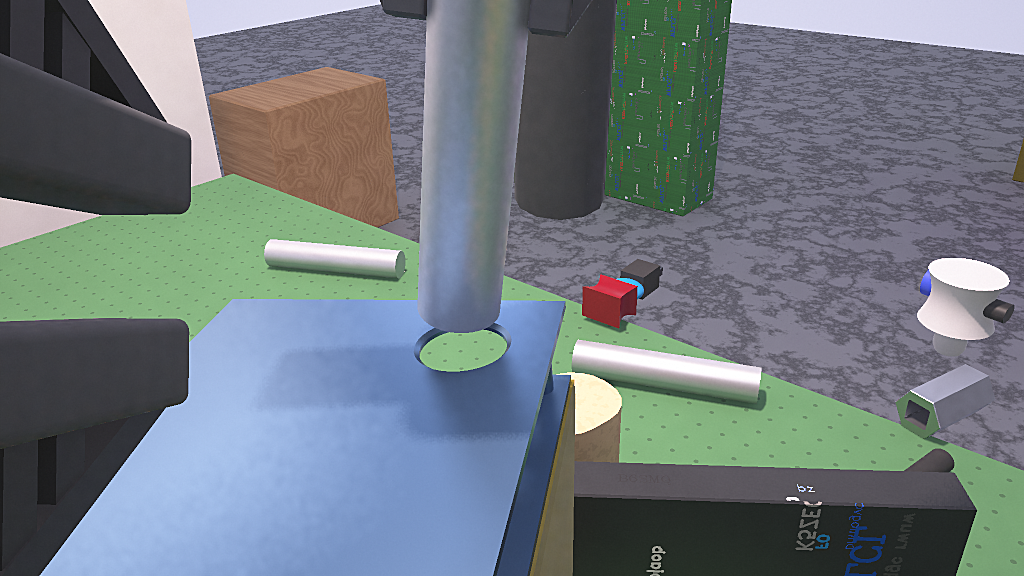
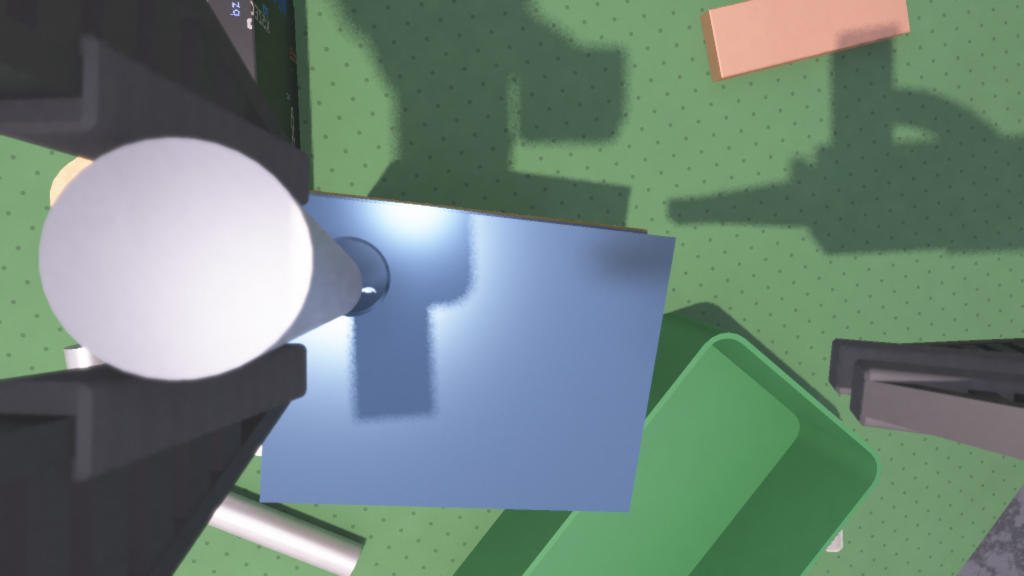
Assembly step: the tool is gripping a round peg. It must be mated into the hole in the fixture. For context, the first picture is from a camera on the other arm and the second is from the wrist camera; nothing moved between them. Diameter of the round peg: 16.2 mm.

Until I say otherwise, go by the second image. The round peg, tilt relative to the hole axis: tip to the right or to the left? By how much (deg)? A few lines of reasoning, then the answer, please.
Tip at [324, 284]
50 mm back along its center line: [280, 276]
If it were straight, that would be at [239, 351]
The difference has a component of 43.6 px to the right
At about 8.22 px/mm, that's 43.6 / 8.22 = 5.3 mm
Its back end leans asin(5.3 / 50) = 6° that way, so its tip points to the left
Answer: 6° left

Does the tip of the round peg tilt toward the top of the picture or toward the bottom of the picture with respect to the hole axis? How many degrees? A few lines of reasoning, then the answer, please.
Tip at [324, 284]
50 mm back along its center line: [280, 276]
If it were straight, that would be at [239, 351]
The difference has a component of 72.6 px toward the top of the picture
At about 7.61 px/mm, that's 72.6 / 7.61 = 9.5 mm
Its back end leans asin(9.5 / 50) = 11° that way, so its tip points toward the bottom of the picture
Answer: 11° down

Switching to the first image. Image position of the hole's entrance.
[462, 344]

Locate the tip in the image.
[458, 307]

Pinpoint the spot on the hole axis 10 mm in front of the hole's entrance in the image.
[456, 299]

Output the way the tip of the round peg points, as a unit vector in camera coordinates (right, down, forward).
[-0.09, 0.82, 0.56]

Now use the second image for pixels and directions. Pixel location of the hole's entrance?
[348, 277]

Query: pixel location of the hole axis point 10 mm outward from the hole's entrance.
[340, 284]

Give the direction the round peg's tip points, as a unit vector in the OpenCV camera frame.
[-0.24, 0.01, 0.97]

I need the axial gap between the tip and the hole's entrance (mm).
5.8

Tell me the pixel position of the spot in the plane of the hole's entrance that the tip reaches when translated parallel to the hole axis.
[330, 279]

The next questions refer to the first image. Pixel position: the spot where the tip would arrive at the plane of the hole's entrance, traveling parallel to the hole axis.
[462, 333]
